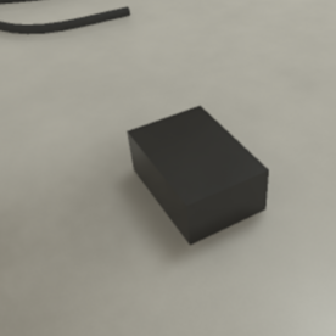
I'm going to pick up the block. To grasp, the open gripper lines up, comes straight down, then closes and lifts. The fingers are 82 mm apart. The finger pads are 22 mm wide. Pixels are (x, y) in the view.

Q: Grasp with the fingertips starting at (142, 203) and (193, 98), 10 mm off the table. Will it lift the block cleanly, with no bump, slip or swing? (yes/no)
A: no
